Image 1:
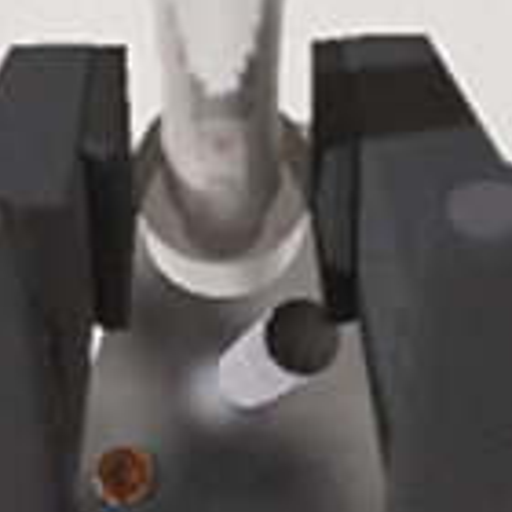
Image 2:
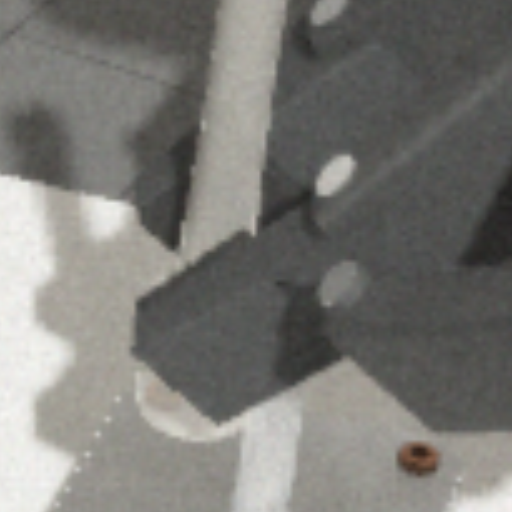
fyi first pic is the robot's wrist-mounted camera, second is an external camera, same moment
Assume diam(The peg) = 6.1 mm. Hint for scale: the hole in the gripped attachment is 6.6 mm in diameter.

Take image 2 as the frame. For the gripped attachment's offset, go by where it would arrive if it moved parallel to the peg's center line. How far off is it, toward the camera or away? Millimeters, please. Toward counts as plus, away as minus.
+6.8 mm
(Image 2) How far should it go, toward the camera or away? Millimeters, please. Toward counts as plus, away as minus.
-6.8 mm
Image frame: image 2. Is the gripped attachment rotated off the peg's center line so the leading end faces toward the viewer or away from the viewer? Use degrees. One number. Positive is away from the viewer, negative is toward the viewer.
8
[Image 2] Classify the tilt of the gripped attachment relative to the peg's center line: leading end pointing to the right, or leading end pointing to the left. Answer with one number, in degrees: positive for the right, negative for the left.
-1
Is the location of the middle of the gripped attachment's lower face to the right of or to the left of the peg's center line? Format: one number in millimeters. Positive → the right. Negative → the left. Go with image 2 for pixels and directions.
-8.6
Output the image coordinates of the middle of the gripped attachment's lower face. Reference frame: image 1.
(223,216)
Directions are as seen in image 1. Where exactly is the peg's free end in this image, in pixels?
(302,336)
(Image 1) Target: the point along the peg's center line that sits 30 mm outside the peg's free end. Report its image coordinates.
(399,267)
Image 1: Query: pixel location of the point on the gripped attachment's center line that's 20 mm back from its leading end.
(221,151)
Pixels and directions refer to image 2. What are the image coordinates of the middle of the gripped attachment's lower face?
(195,401)
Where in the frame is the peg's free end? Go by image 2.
(279,383)
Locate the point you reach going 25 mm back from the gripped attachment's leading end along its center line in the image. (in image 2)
(221,218)
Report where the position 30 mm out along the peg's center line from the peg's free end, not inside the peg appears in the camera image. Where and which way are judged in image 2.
(315,138)
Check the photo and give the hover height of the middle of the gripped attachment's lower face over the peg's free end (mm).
1.0 mm
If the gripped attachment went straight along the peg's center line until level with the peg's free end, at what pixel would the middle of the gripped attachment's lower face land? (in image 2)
(194,409)
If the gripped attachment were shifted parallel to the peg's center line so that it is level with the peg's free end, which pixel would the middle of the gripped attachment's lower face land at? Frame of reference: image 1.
(221,219)
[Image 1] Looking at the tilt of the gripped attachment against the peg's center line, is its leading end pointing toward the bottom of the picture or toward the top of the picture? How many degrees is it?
0°
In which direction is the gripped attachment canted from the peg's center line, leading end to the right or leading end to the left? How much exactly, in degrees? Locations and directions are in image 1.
right, 8°
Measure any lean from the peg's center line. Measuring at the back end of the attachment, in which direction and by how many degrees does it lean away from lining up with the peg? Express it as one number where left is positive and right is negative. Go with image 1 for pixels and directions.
+8°
